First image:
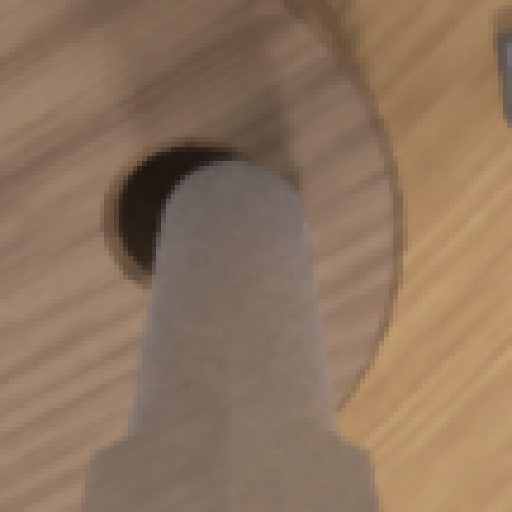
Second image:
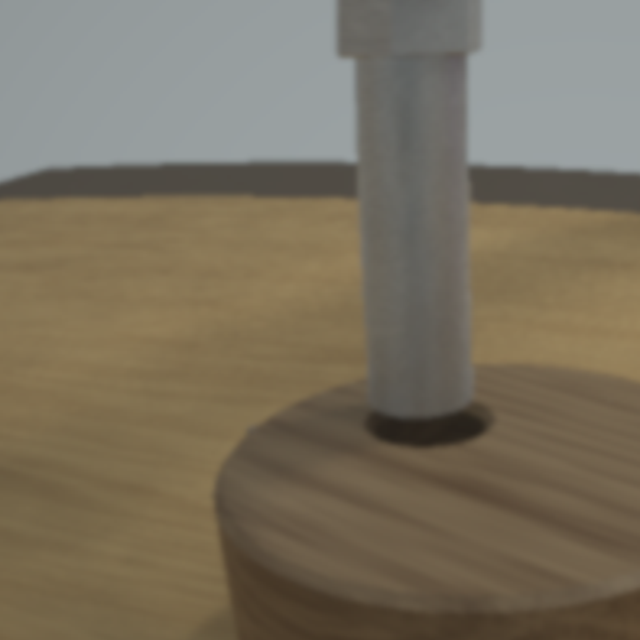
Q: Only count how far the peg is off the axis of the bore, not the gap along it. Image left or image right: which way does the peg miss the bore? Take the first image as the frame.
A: Image right

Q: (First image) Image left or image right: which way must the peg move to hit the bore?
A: Image left

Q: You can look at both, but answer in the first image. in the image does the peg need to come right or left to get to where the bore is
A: left
